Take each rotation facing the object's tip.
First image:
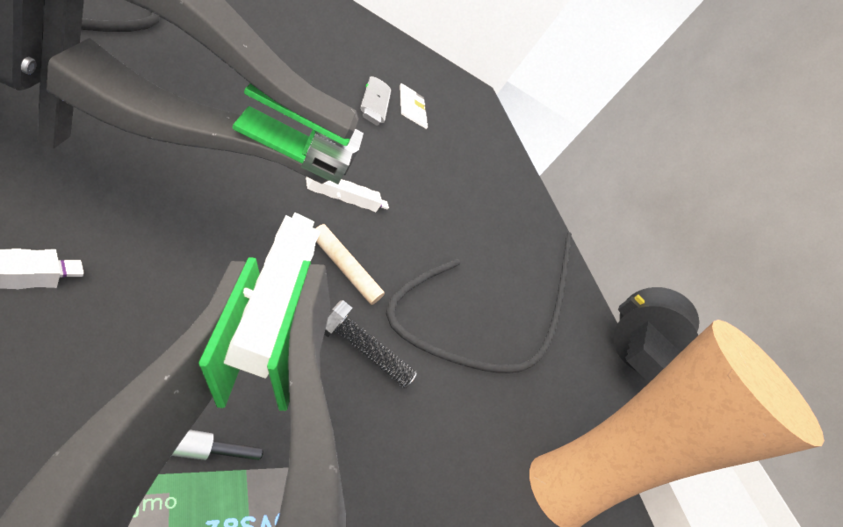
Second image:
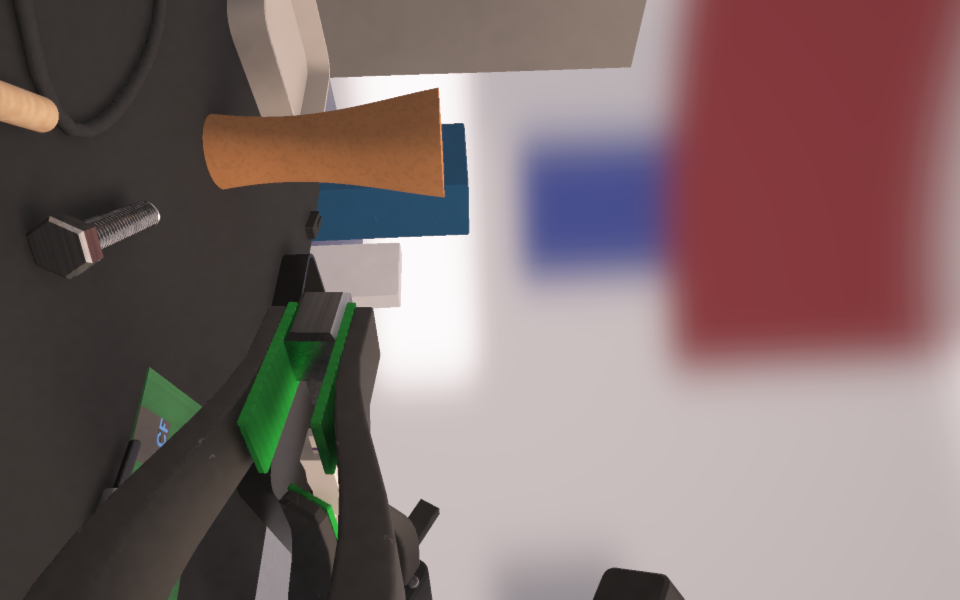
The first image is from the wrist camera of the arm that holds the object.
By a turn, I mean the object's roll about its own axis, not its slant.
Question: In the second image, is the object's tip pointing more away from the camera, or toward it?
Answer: Toward
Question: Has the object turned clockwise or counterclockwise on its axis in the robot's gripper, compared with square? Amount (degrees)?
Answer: 29° counterclockwise
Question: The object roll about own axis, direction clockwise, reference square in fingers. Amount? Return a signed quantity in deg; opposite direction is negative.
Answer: -29
